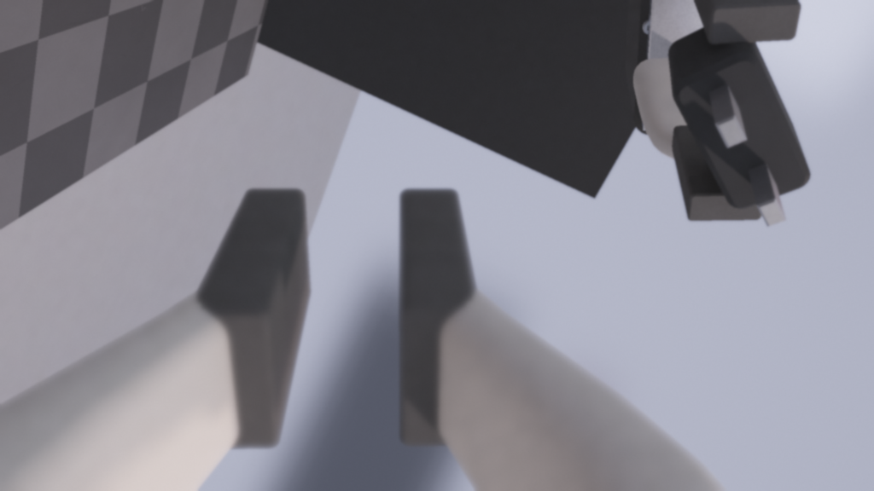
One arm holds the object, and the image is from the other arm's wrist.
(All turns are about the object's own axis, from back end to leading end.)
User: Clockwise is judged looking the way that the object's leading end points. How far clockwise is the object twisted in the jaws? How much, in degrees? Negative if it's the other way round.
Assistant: 28.4

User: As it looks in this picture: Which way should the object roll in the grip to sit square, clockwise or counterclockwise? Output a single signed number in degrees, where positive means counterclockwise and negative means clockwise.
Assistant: -28.4
